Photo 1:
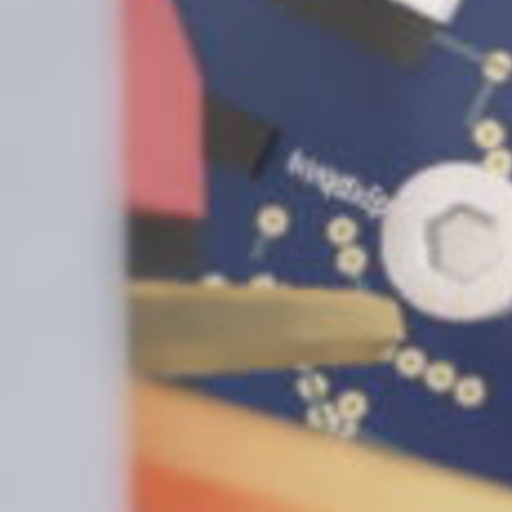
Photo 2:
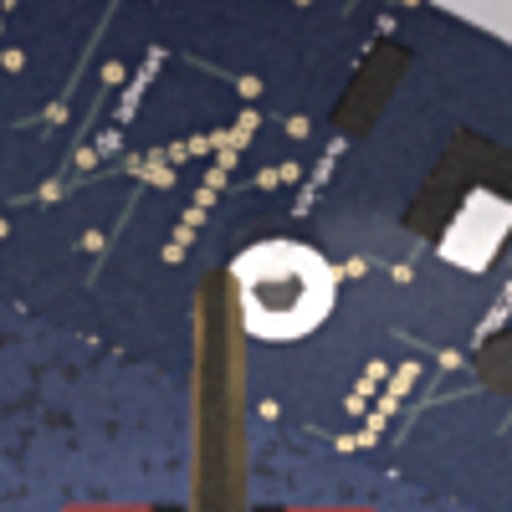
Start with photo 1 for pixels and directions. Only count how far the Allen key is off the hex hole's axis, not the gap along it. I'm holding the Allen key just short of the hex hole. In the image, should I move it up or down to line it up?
up
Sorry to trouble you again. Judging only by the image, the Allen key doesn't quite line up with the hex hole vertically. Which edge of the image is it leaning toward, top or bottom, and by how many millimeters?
Bottom, 5.0 mm
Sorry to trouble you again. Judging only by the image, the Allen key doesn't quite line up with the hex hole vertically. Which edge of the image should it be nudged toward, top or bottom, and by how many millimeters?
Top, 5.0 mm
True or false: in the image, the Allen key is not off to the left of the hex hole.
False
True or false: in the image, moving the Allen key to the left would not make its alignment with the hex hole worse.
False
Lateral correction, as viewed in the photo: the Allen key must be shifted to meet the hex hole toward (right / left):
Right
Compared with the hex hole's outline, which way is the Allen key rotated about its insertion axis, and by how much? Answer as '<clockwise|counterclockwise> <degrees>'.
counterclockwise 10
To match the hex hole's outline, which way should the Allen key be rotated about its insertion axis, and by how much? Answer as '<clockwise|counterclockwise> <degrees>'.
clockwise 10
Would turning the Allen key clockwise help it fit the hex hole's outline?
Yes.
